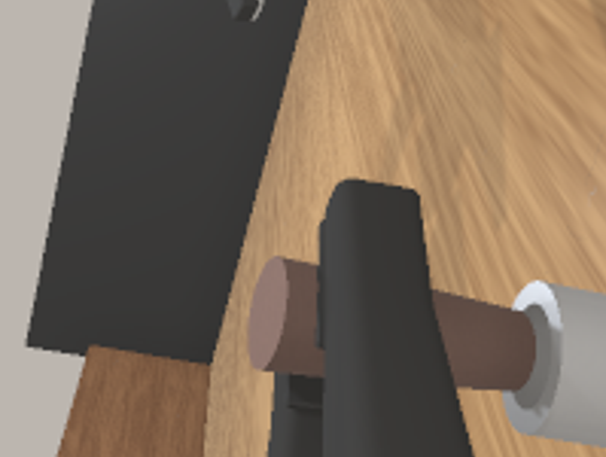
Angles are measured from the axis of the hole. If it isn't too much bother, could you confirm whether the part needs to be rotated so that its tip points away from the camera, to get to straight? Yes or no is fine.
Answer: No

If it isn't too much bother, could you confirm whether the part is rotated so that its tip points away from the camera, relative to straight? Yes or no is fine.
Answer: Yes

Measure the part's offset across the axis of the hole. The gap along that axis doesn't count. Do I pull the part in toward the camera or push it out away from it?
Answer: Pull it in toward the camera, 2.7 mm.
